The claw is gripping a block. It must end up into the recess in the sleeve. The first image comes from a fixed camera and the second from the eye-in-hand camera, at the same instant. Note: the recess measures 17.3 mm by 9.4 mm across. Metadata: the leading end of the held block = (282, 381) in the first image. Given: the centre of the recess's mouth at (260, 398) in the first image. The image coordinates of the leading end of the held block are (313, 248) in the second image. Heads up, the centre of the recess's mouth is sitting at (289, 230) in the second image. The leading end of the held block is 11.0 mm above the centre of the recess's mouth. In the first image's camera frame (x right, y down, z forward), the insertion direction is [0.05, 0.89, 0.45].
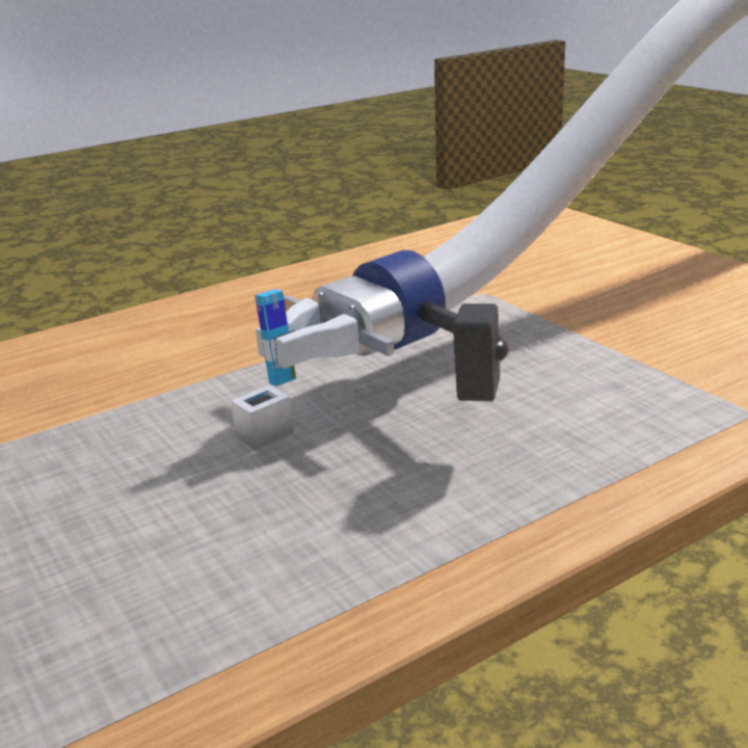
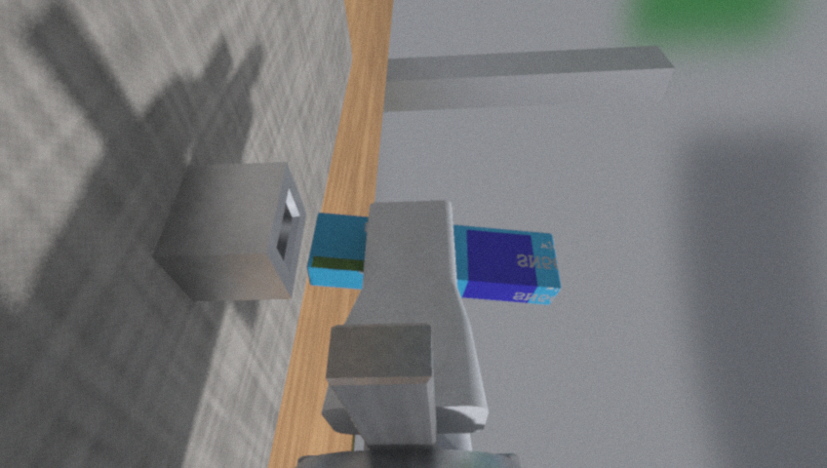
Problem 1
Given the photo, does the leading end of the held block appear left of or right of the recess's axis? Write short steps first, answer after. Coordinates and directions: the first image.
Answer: Tip at (282, 381), recess at (260, 398)
Gap along the axis ≈ 11.0 mm
Pushed straight in, it lands at (284, 396)
Its miss has a component of 24.2 px right
Scale that way ≈ 1.49 px/mm
Offset = 24.2 / 1.49 = 16.2 mm
Answer: Right
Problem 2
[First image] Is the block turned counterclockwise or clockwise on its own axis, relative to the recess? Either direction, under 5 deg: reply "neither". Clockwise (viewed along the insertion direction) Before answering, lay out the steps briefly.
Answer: Across its tip, its midline runs from (272, 385) to (293, 378)
Matched to the recess, that would run from (272, 385) to (293, 378)
So it's rolled about 0°
Answer: neither
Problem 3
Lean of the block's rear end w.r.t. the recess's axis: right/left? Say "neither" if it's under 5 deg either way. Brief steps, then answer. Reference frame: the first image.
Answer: Tip at (282, 381)
50 mm back along its center line: (271, 310)
If it were straight, that would be at (275, 313)
The difference has a component of 3.6 px left
At about 1.55 px/mm, that's 3.6 / 1.55 = 2.3 mm
Its rear end leans asin(2.3 / 50) = 3° that way, so its tip points right
Answer: neither
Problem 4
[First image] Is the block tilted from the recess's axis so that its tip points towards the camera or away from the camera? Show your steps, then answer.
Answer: Tip at (282, 381)
50 mm back along its center line: (271, 310)
If it were straight, that would be at (275, 313)
The difference has a component of 4.4 px away from the camera
At about 0.59 px/mm, that's 4.4 / 0.59 = 7.5 mm
Its rear end leans asin(7.5 / 50) = 9° that way, so its tip points towards the camera
Answer: Towards
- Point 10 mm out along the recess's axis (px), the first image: (258, 385)
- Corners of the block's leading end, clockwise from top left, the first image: (269, 384), (289, 377), (296, 379), (276, 386)
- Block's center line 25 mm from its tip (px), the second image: (411, 256)
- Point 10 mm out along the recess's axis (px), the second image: (323, 229)
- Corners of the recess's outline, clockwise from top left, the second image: (289, 196), (297, 216), (288, 264), (279, 245)
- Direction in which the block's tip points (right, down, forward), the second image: [-0.99, -0.09, -0.06]
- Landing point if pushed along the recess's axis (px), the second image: (270, 249)
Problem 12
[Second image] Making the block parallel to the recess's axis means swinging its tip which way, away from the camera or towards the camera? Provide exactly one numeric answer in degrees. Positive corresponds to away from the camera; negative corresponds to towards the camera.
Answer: 6
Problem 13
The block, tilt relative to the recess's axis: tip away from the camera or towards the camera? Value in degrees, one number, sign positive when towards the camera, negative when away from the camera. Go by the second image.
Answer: 6
